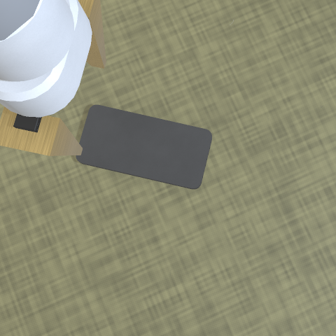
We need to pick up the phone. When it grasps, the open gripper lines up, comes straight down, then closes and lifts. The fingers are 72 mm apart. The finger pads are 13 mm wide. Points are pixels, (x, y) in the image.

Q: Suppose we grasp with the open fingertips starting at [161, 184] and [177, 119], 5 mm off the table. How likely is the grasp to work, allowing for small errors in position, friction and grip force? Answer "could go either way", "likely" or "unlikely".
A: likely
